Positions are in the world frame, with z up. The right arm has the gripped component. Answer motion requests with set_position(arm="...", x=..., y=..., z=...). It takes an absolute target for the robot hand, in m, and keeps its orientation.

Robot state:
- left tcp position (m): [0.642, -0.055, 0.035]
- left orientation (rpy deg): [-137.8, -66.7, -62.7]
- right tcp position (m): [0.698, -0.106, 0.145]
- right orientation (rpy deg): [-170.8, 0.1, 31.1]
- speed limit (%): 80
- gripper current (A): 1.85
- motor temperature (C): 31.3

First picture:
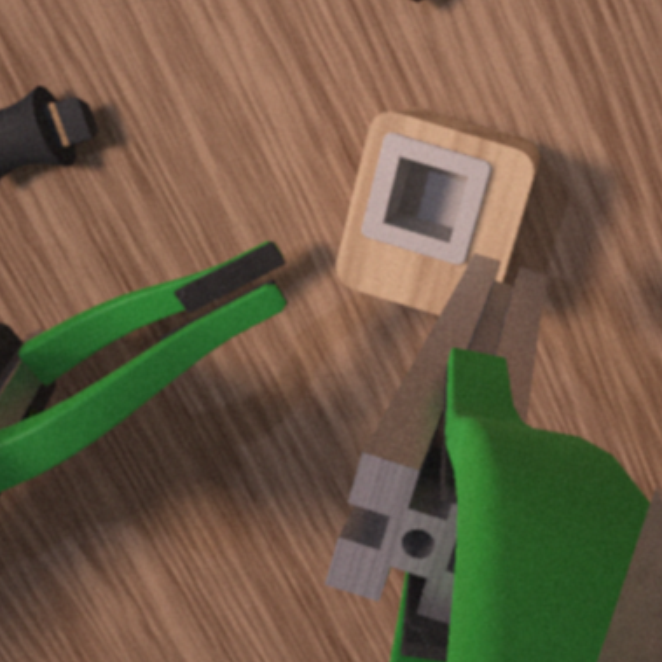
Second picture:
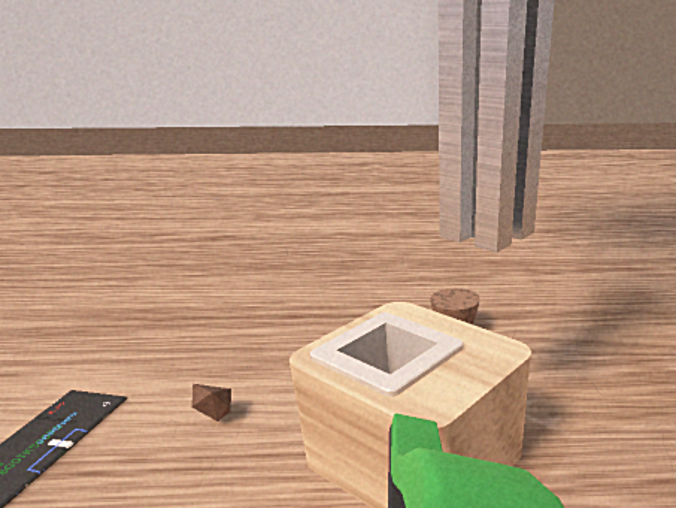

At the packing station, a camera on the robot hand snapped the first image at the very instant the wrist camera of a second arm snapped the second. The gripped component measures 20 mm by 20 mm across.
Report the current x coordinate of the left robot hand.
0.642
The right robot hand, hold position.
set_position(arm="right", x=0.698, y=-0.106, z=0.145)
